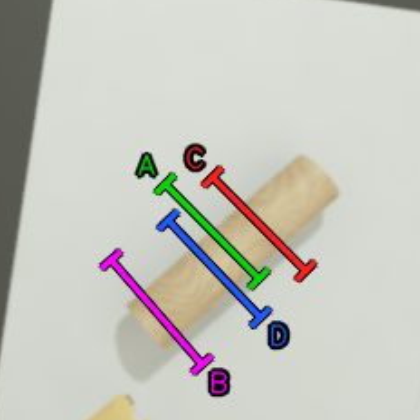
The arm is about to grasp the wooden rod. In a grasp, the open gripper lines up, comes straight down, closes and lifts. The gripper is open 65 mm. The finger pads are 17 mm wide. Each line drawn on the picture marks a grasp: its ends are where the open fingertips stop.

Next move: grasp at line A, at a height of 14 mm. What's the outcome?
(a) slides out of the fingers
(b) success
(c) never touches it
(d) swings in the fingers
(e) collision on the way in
b
